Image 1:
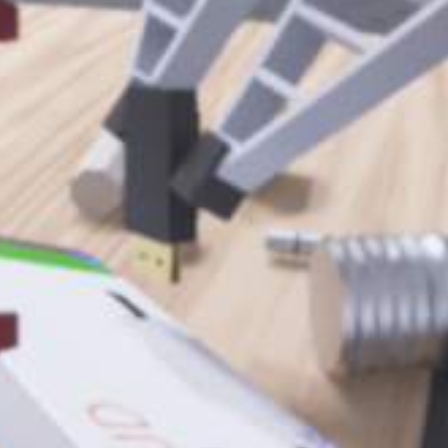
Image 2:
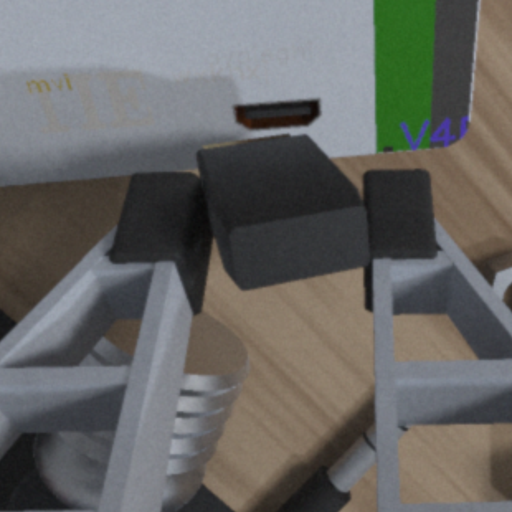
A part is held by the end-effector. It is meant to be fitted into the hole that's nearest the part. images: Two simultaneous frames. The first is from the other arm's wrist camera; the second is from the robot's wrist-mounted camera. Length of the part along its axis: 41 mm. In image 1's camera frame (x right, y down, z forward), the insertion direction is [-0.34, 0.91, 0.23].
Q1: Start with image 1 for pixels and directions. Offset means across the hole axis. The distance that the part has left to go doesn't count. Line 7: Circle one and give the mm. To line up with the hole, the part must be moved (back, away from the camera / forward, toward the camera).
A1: Back, away from the camera, 3.4 mm

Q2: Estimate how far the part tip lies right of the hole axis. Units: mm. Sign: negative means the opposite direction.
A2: 4.1

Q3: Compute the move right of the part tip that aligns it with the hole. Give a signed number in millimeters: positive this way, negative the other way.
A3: -4.1

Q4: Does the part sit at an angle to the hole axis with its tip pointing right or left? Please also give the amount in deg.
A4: 20° right

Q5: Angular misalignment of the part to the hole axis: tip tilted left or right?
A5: Right

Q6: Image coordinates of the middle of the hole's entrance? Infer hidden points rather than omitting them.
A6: (128, 304)

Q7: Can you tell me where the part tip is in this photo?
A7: (159, 276)

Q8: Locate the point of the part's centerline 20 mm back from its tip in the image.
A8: (160, 185)

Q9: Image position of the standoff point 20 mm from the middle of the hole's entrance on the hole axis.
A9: (160, 222)

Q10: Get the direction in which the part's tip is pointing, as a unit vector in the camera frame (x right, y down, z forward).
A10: [0.01, 0.97, 0.24]

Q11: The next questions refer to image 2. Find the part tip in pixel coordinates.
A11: (248, 152)

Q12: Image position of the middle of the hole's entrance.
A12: (278, 115)

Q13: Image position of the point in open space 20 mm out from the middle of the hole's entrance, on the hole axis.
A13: (282, 183)

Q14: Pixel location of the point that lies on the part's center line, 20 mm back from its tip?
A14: (269, 190)

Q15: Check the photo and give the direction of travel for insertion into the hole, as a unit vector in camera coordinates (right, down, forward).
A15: [-0.14, -0.64, 0.76]

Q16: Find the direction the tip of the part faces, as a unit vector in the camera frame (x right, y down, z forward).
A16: [-0.31, -0.36, 0.88]

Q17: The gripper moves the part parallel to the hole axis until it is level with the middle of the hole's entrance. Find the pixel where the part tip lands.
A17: (248, 121)

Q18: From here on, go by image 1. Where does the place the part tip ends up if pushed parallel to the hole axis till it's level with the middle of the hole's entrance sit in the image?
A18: (143, 315)

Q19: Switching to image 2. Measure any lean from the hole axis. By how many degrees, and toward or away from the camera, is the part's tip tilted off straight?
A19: 18 degrees, away from the camera.
